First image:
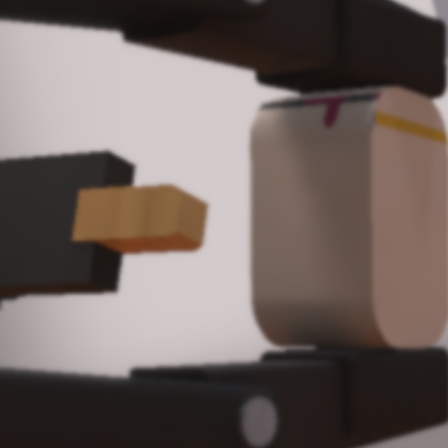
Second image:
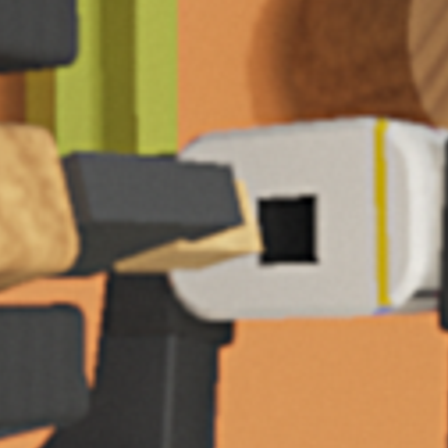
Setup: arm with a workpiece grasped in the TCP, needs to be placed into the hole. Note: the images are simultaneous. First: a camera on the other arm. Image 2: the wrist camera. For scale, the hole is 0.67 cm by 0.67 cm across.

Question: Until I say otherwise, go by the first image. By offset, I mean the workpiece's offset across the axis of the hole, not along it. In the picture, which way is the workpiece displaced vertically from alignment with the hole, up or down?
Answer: Up
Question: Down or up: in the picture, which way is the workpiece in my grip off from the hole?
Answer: up
